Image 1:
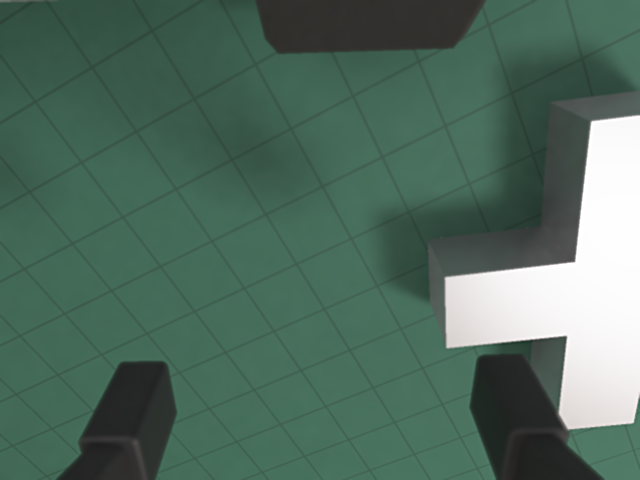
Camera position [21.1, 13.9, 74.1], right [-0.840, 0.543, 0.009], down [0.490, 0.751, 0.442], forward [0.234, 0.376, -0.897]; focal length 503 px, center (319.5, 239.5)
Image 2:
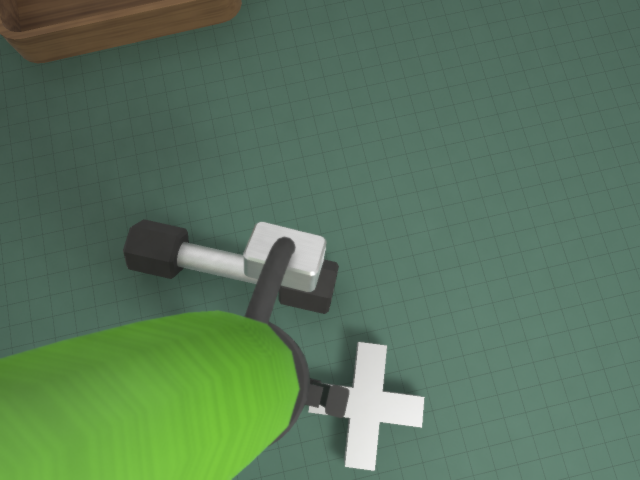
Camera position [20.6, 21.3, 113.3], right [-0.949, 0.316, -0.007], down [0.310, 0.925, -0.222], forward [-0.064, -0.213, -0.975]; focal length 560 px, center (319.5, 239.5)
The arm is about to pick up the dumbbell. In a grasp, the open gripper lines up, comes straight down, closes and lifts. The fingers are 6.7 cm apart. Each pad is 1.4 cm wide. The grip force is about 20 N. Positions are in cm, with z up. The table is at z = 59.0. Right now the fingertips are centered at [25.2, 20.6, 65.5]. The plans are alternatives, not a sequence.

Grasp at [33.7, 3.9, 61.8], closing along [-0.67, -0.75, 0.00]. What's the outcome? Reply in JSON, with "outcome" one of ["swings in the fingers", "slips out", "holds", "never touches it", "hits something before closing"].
{"outcome": "slips out"}

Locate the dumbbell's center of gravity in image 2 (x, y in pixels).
[232, 265]

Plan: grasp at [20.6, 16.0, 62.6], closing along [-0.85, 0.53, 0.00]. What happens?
The fingers miss it, and close on air.
